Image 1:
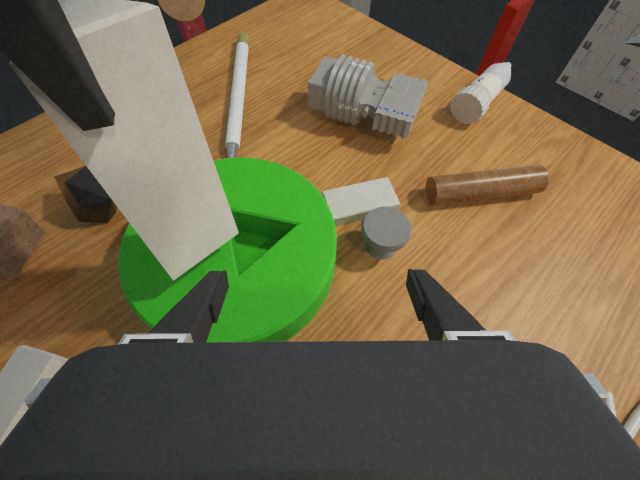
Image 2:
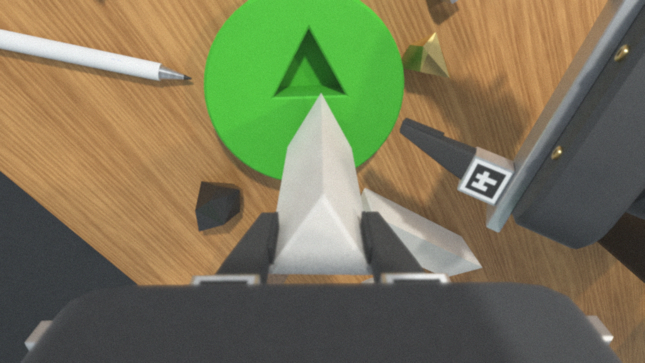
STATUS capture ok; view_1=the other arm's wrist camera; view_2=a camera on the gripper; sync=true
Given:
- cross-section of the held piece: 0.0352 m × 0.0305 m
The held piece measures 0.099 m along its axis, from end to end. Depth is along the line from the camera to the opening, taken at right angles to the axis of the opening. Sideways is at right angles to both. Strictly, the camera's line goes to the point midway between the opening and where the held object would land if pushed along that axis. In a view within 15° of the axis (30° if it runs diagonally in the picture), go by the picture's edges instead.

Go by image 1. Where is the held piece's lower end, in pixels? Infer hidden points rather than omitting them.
(195, 244)

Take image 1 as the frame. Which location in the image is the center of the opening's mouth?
(253, 234)

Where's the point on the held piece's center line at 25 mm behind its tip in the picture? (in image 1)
(176, 210)

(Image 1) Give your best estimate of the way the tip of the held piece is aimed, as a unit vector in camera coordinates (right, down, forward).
[0.02, 0.56, 0.83]

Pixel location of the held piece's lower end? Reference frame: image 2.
(320, 129)

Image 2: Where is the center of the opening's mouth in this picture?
(309, 75)

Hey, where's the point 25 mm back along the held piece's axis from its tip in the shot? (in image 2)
(320, 149)

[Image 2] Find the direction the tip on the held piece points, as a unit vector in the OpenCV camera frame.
[-0.01, -0.50, 0.86]

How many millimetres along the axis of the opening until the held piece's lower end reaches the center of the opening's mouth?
10.9 mm

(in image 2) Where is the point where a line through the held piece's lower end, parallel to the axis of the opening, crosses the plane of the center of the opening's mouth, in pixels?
(318, 122)

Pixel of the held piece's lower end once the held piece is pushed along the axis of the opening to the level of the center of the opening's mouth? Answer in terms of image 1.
(202, 254)

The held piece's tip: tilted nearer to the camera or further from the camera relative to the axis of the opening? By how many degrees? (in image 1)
5° nearer

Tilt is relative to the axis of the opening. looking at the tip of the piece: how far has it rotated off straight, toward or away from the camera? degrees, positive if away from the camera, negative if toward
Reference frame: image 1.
-5°

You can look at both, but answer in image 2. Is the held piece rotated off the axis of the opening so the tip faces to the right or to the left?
Right

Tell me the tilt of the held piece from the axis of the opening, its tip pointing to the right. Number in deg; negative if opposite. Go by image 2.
5
